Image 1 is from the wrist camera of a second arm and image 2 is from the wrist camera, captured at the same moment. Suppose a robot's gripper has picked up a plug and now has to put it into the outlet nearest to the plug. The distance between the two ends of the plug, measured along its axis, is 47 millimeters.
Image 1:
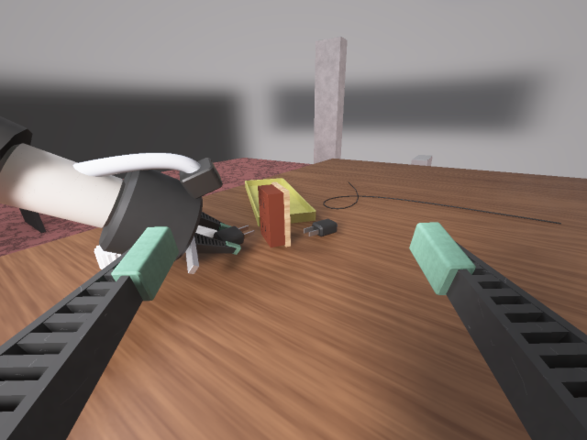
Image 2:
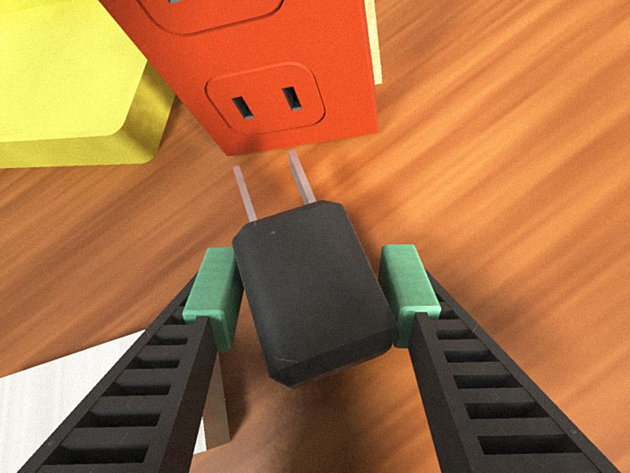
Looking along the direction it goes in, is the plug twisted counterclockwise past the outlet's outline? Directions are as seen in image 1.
No.

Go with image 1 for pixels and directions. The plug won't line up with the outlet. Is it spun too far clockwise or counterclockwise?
It's spun 15° too far clockwise.

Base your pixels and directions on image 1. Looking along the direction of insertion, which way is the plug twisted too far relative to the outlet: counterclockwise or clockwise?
clockwise

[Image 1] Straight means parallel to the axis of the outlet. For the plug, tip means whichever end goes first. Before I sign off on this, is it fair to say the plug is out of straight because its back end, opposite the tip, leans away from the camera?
No

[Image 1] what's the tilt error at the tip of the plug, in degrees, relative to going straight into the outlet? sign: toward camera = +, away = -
-18°

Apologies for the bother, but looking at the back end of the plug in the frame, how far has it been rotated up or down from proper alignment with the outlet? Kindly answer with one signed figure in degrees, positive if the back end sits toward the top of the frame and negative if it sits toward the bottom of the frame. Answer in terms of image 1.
-9°

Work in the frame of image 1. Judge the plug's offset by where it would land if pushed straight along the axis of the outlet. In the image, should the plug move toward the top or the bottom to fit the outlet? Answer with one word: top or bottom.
top

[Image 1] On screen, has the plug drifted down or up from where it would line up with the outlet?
Down
